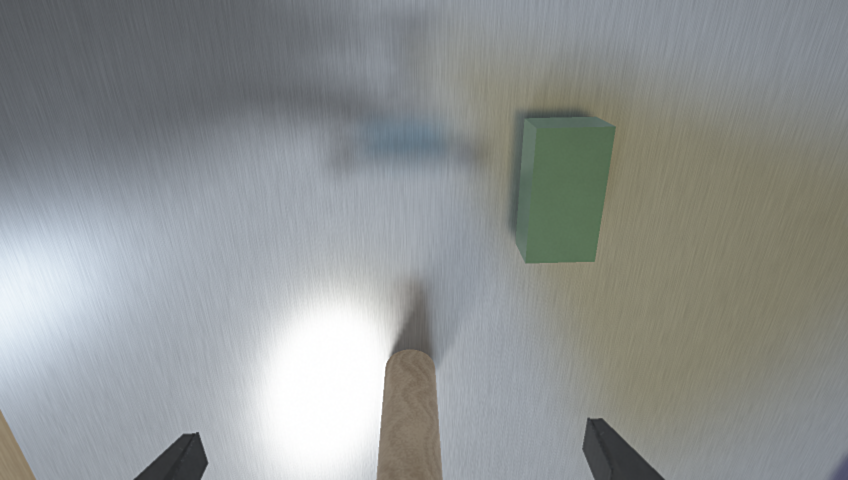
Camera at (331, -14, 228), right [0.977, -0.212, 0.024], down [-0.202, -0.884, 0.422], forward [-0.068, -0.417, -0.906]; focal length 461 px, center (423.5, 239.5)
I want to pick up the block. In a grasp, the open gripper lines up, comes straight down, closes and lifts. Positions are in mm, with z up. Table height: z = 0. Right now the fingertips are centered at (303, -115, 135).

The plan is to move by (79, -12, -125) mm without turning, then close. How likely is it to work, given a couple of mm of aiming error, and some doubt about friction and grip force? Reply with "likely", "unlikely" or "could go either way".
likely
